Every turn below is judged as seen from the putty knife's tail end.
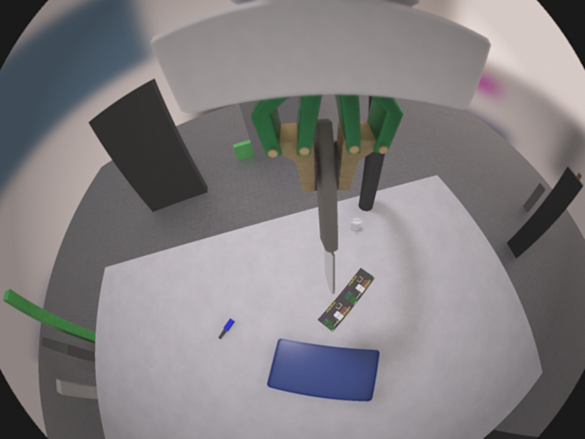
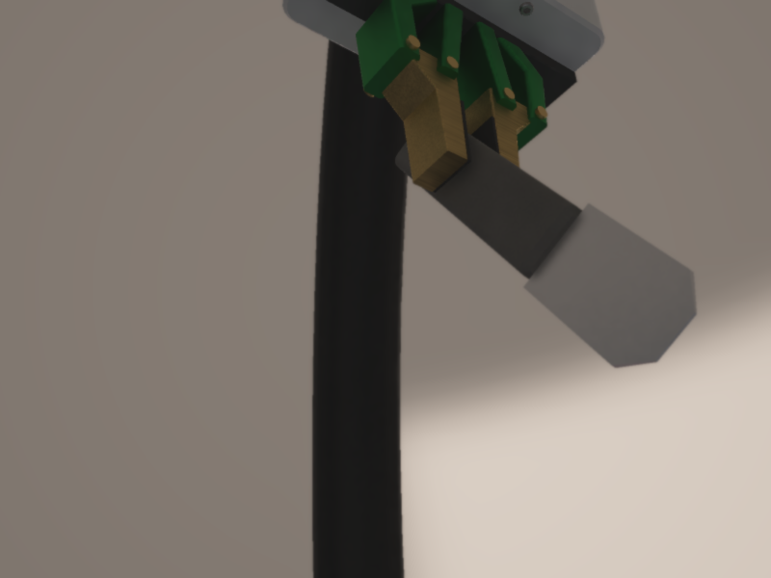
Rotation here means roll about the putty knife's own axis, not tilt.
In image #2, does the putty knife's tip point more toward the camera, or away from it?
toward
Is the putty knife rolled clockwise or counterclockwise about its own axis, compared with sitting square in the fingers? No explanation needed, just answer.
counterclockwise
